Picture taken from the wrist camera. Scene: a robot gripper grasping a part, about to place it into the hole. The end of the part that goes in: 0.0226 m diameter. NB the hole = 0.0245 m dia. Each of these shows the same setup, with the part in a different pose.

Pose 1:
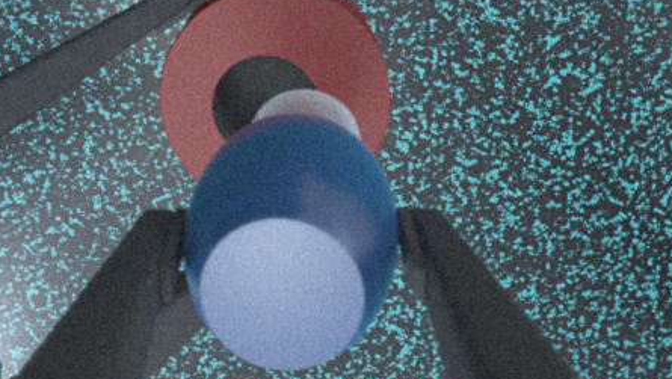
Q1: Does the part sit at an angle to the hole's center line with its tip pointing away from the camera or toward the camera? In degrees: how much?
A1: 0°
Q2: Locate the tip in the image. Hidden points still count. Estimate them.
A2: x=304, y=141
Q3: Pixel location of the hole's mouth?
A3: x=265, y=107

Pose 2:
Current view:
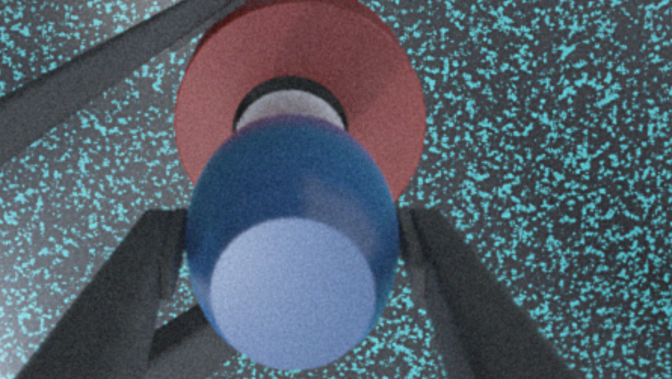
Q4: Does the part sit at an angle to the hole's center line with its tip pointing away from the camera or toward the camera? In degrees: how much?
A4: 0°
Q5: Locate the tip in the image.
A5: x=290, y=142
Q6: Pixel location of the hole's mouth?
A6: x=290, y=132

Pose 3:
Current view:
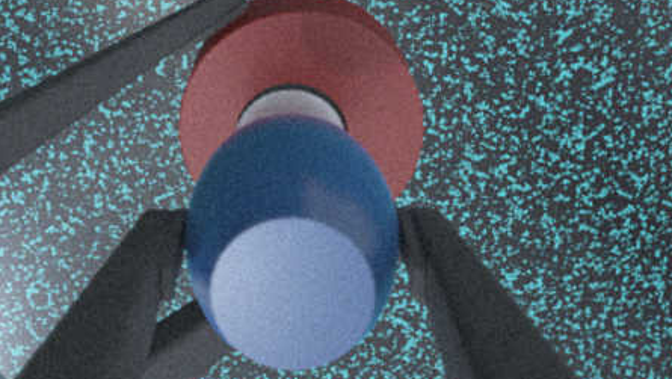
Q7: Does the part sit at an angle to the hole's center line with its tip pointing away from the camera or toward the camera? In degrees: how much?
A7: Away, 3°
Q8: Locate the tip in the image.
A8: x=290, y=142
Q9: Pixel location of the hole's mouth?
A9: x=291, y=137

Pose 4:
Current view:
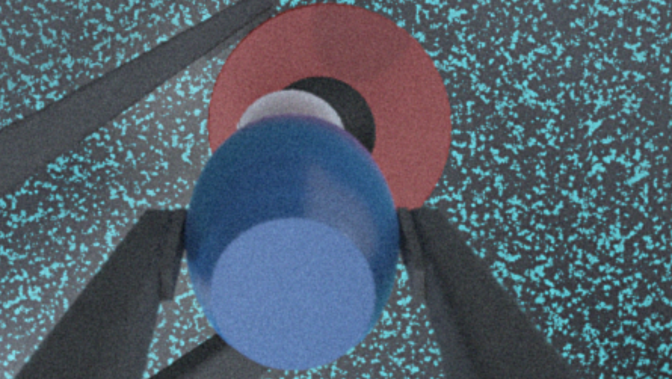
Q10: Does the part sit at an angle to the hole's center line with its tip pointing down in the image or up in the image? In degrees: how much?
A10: Up, 10°
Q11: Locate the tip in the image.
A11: x=290, y=142
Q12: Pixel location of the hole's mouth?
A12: x=319, y=132

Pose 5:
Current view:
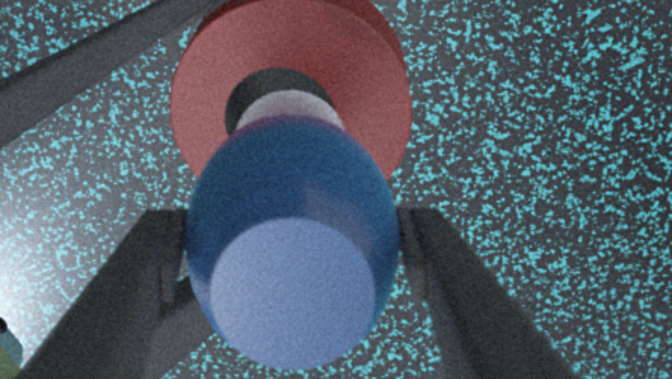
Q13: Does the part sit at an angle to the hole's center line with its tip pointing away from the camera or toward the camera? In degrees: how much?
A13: Away, 6°
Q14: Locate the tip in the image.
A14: x=290, y=142
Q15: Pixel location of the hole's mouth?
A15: x=279, y=120

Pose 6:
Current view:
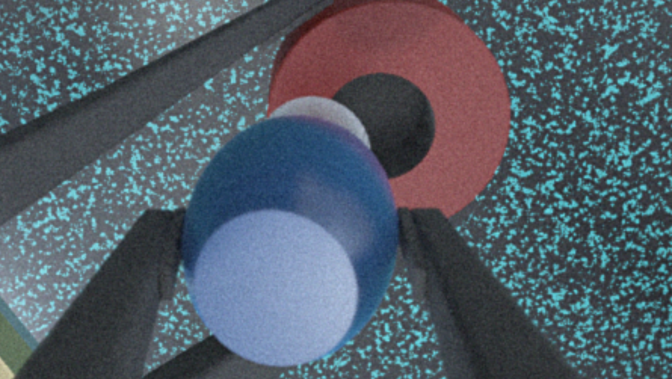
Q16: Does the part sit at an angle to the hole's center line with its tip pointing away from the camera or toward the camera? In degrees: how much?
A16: Away, 3°
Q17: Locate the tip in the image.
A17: x=314, y=149
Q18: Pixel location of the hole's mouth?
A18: x=379, y=127

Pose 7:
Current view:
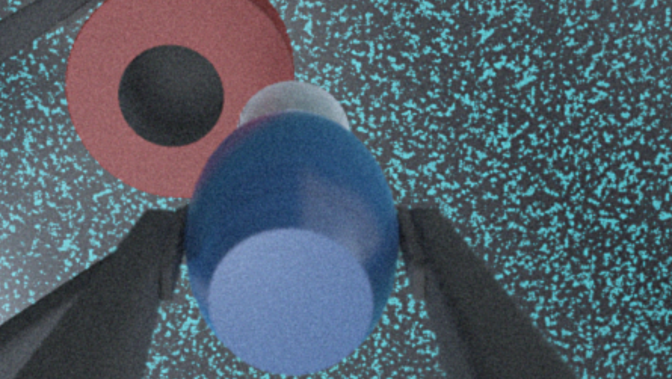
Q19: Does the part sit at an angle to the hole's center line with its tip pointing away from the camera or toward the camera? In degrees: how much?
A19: Toward, 3°
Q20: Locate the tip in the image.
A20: x=293, y=132
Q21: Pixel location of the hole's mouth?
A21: x=170, y=96
